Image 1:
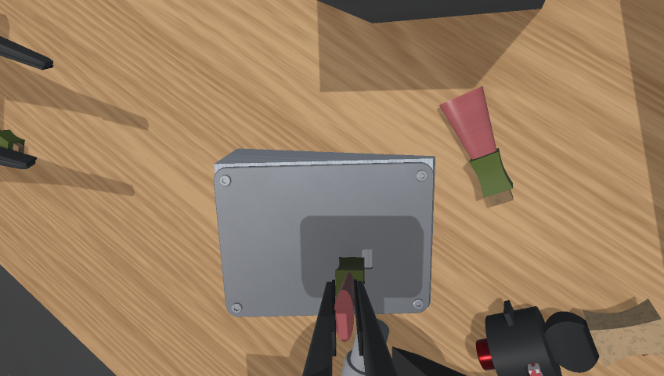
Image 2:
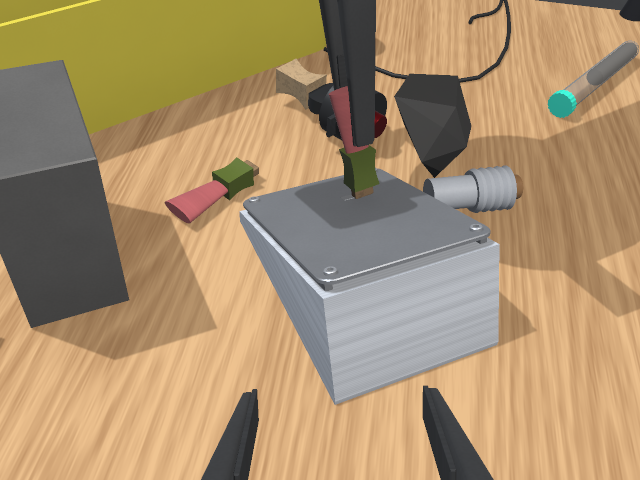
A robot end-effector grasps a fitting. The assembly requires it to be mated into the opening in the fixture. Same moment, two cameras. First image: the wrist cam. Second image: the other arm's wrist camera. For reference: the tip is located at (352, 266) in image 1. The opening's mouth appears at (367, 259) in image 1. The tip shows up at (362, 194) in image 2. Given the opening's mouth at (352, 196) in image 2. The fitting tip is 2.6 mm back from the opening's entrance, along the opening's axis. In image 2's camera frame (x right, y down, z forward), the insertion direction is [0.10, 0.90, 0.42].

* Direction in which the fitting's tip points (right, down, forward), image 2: [0.14, 0.84, 0.53]
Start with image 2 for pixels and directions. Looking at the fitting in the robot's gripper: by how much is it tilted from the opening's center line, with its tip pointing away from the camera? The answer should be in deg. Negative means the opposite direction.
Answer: 7
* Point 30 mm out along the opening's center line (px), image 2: (346, 131)
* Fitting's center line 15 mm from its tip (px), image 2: (359, 163)
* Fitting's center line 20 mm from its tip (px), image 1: (349, 283)
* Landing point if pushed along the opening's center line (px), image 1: (352, 263)
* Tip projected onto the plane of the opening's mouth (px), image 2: (363, 200)
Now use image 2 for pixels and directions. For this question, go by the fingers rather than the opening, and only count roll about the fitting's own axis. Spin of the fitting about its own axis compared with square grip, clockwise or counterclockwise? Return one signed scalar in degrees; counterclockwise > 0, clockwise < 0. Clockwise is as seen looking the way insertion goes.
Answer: 0
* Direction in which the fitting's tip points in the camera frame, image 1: [0.11, -0.16, 0.98]
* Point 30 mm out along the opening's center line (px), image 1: (373, 291)
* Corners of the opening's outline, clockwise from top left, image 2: (340, 197), (359, 192), (363, 195), (344, 200)
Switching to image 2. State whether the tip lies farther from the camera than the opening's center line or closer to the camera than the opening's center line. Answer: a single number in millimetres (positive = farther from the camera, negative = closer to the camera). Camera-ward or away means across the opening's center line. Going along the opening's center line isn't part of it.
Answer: -5.5
